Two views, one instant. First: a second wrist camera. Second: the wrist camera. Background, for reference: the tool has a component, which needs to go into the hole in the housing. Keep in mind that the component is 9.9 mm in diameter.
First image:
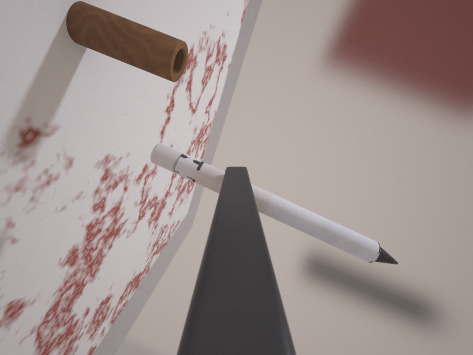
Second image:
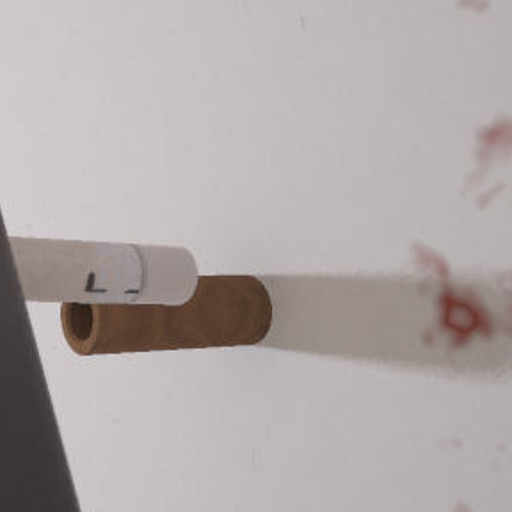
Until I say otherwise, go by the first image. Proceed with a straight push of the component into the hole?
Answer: No. Tilt the component's back end 3 degrees up in the image and 2 degrees toward the camera, pivoting on its leading end. Shift the component 40 mm up in the image and 1 mm toward the camera. Then slide it straight in.
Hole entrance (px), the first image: [179, 62]
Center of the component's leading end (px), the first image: [154, 151]
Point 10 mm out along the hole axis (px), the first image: [201, 71]
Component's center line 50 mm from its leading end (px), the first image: [256, 198]
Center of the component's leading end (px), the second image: [182, 275]
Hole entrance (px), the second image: [78, 316]
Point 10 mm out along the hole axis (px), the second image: [37, 318]
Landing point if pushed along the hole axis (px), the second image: [193, 275]
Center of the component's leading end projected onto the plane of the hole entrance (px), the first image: [150, 149]

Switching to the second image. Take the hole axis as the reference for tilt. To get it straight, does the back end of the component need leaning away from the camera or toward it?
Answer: Away from the camera

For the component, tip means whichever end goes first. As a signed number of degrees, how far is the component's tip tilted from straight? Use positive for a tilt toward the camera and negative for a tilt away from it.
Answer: -2°
